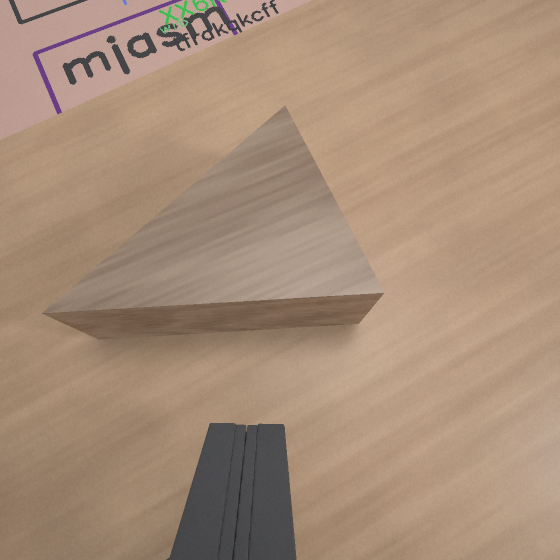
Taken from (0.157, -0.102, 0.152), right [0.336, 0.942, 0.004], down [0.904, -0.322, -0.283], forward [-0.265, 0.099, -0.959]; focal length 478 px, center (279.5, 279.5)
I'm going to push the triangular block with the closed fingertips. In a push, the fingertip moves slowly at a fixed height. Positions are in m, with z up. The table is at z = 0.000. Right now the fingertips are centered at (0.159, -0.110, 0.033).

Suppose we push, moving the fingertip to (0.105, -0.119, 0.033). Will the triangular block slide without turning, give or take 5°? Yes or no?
No

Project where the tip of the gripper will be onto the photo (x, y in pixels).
(146, 248)

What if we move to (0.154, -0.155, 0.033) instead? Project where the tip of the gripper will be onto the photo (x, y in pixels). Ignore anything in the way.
(52, 489)

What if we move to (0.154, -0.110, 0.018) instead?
(244, 419)

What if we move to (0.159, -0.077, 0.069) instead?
(418, 378)

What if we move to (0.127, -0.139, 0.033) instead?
(92, 352)

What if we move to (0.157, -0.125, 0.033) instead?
(183, 452)
